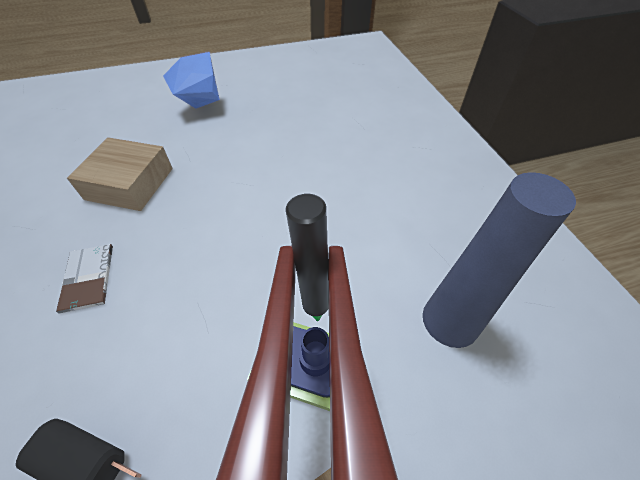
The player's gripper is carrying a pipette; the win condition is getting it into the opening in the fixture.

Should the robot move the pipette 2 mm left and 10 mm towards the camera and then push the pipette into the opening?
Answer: No. Swing the pipette's top 2 degrees right, pivoting on its tip. Then make that move, and push it straight in.
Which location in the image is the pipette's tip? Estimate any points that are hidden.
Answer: [317, 319]
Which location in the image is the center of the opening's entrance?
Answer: [315, 340]
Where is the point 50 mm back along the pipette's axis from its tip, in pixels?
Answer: [312, 270]
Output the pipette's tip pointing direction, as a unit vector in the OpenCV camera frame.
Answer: [0.04, 0.60, 0.80]
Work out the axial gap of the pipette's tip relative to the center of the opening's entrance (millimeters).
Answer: 4 mm
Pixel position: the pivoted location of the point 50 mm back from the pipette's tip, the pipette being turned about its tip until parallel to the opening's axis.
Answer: [317, 270]
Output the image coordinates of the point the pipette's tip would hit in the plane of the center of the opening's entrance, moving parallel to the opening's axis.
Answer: [317, 322]
